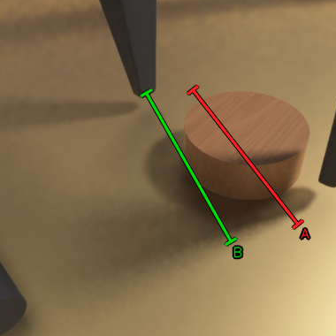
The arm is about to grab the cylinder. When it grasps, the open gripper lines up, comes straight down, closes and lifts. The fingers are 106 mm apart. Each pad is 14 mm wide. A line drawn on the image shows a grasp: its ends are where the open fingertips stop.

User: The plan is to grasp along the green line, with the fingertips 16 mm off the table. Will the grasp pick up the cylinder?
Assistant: No
